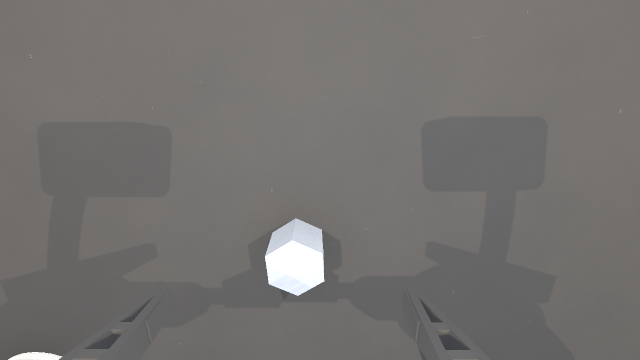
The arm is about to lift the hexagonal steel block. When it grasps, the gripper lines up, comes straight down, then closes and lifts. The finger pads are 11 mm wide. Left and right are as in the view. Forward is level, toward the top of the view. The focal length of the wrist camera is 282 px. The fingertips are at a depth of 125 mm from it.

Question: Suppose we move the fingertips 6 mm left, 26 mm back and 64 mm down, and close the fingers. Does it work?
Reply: Yes

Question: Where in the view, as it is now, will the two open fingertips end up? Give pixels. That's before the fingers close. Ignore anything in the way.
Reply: (217, 262) and (364, 262)

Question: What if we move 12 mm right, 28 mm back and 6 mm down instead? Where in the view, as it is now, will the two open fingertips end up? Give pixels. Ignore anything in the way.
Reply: (213, 335) and (418, 336)

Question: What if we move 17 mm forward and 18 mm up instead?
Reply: (142, 292) and (420, 293)

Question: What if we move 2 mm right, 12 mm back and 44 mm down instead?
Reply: (217, 261) and (383, 261)

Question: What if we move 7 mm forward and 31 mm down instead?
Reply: (199, 244) and (386, 245)
